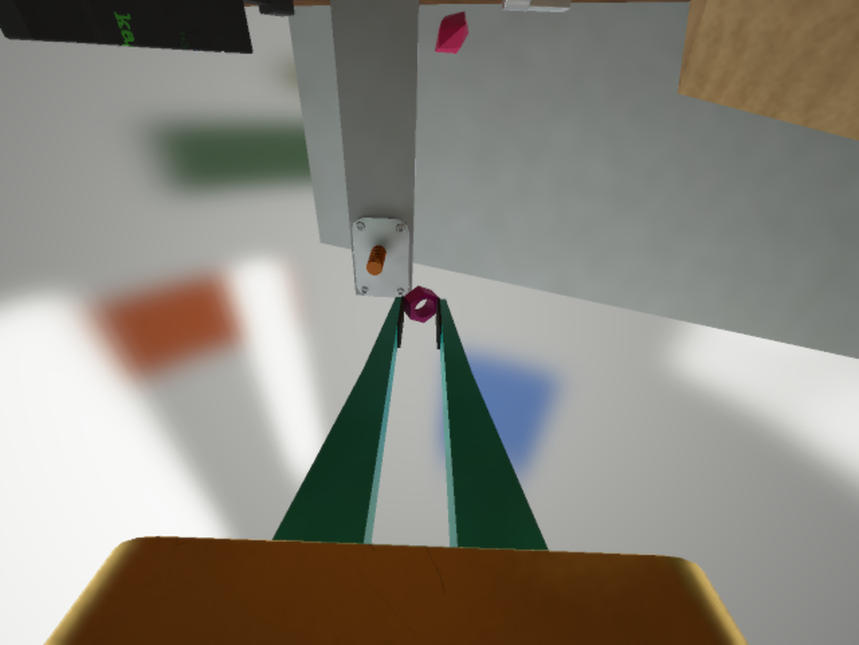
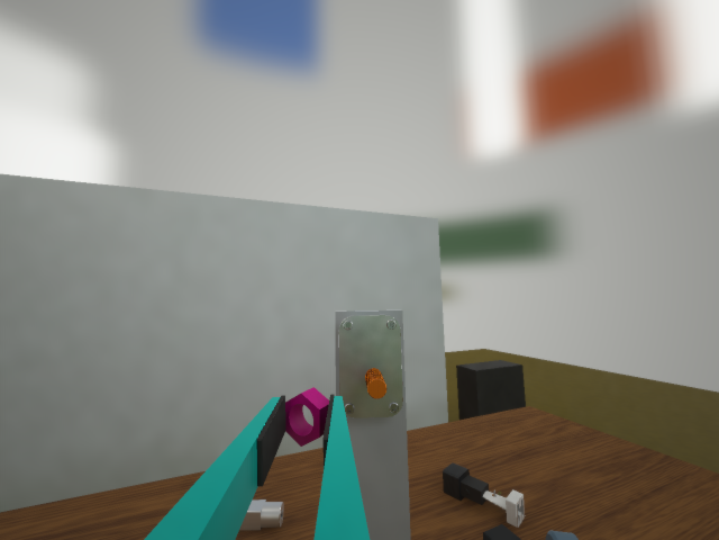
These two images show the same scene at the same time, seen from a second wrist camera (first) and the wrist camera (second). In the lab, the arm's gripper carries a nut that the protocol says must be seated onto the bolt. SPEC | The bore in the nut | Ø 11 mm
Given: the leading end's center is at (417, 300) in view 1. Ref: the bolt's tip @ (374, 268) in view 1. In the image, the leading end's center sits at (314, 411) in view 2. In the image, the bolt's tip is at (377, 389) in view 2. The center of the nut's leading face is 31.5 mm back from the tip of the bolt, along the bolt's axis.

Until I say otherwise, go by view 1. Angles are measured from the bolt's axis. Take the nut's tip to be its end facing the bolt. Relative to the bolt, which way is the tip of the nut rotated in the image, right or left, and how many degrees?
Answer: Left, 27 degrees
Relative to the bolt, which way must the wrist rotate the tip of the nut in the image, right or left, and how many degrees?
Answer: Right, 27 degrees
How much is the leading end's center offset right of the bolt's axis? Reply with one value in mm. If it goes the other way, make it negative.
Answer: 26.9
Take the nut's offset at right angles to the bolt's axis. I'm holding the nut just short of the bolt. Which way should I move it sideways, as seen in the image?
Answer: Left.
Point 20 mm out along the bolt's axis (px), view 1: (369, 285)
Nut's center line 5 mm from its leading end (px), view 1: (421, 305)
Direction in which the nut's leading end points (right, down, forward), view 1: [-0.44, -0.54, 0.72]
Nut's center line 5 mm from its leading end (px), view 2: (306, 416)
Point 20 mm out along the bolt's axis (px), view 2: (381, 403)
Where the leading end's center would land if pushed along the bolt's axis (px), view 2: (322, 387)
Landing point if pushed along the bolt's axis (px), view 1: (419, 272)
